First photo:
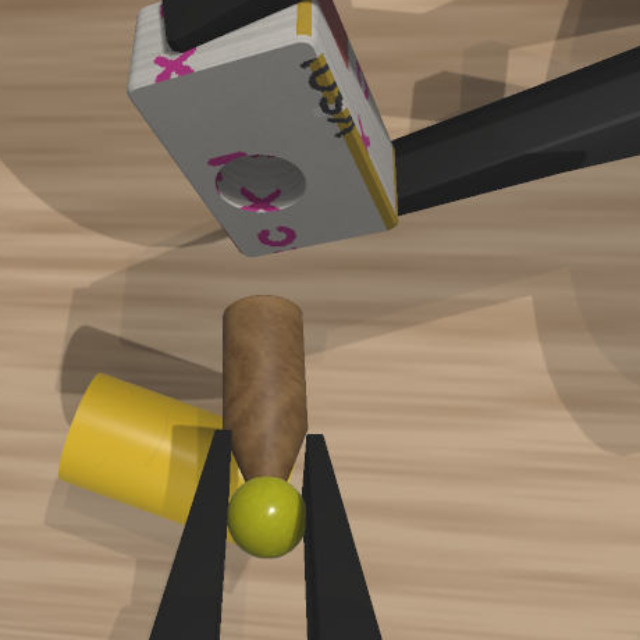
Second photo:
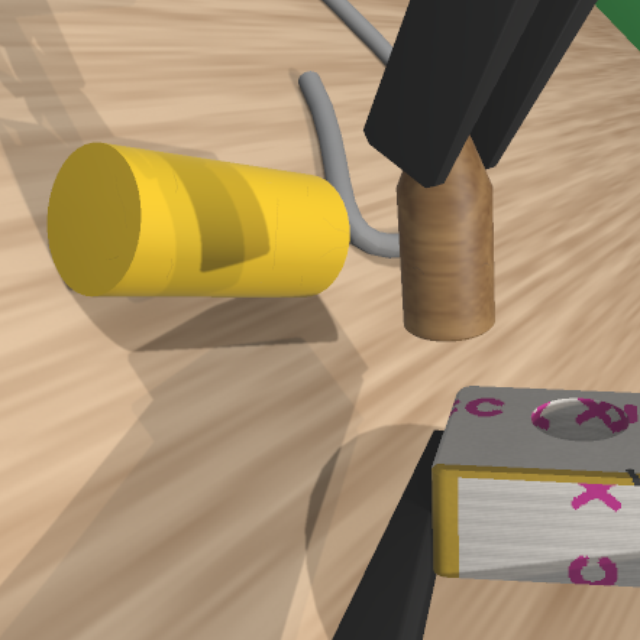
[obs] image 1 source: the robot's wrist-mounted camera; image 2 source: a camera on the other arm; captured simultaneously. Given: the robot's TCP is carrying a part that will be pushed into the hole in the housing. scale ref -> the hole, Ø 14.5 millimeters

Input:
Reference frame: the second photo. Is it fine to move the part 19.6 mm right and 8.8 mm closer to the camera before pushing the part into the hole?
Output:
No. Swing the part's back end 3° farther from the camera, pivoting on its leading end. Then make that move, and guide it straight in.
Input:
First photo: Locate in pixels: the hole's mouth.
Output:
[260, 184]
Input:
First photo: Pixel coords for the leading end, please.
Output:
[262, 314]
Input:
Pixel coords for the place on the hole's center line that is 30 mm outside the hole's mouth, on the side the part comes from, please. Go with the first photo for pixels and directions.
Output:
[253, 350]
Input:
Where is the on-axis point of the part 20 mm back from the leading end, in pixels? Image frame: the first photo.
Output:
[264, 421]
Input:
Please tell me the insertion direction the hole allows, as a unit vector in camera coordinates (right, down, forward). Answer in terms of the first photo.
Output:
[0.06, -0.86, 0.51]
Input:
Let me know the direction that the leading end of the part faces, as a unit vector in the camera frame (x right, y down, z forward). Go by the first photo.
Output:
[0.01, -0.86, 0.52]
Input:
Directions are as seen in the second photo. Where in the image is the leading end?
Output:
[449, 324]
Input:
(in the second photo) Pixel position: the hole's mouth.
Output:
[580, 418]
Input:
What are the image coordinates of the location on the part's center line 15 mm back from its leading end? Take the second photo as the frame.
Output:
[446, 229]
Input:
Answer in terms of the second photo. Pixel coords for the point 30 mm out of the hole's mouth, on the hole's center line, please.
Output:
[587, 220]
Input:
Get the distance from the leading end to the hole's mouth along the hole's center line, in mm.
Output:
11.2
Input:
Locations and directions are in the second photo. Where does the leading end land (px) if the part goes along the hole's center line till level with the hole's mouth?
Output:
[450, 392]
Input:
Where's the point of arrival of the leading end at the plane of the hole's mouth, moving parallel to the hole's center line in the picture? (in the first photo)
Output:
[264, 260]
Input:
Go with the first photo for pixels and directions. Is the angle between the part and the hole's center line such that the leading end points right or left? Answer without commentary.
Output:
Left
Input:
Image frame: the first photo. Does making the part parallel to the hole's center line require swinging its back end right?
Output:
No
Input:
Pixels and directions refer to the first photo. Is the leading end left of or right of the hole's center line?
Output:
Right
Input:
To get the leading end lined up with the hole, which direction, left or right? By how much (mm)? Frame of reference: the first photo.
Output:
1.2 mm left
